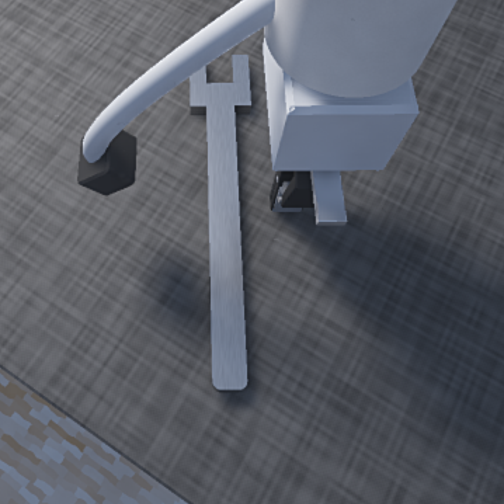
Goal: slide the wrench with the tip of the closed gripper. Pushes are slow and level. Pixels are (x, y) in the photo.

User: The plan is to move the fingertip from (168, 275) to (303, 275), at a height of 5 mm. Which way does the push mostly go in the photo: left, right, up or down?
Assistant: right

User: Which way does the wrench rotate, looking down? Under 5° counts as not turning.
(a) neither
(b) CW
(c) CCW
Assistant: c
